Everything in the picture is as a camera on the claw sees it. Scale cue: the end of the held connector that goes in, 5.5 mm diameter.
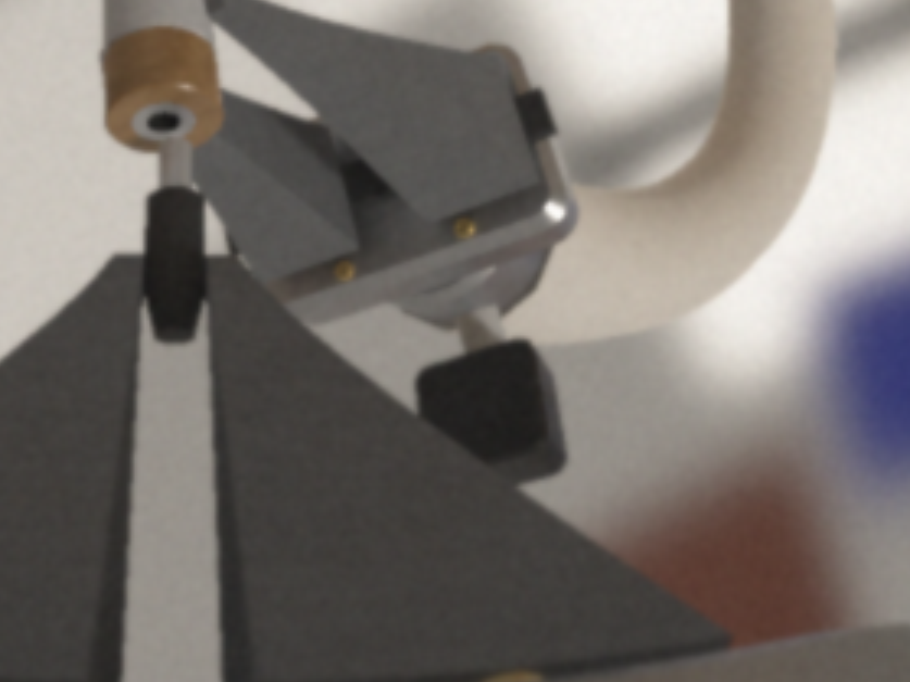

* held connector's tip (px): (175, 143)
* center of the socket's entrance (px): (163, 122)
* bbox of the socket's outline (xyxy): [146, 111, 181, 132]
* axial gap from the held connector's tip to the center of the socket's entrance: 3 mm
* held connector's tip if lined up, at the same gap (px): (164, 135)
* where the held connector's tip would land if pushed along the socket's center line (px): (174, 130)
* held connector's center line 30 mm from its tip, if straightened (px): (187, 313)
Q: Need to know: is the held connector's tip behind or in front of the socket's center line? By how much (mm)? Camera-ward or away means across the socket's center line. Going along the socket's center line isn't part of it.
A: behind, 2 mm
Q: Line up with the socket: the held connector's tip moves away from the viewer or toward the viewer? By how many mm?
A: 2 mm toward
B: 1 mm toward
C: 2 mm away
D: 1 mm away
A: A
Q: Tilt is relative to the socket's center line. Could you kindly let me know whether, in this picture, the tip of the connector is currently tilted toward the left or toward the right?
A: The tip is tilted toward the right.
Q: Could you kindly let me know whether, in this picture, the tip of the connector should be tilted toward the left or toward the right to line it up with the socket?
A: The tip should be tilted toward the left.
